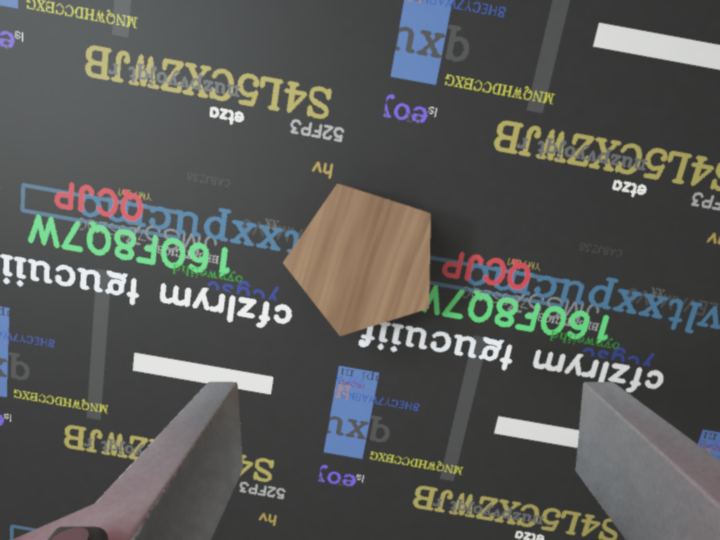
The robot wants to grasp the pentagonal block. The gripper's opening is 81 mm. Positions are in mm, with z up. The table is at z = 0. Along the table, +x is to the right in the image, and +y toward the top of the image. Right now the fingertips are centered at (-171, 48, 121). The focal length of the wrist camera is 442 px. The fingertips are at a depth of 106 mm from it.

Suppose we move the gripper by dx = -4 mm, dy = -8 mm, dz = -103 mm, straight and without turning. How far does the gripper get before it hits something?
All the way
